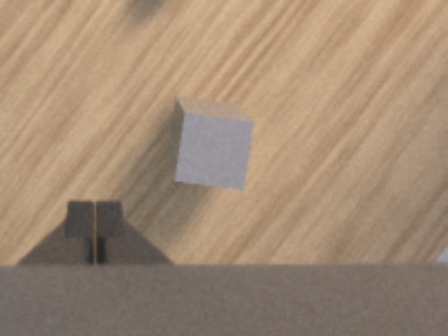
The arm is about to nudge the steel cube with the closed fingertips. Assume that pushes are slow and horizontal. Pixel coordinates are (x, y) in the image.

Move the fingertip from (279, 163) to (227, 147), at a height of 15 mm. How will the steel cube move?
It slides along with almost no turn.
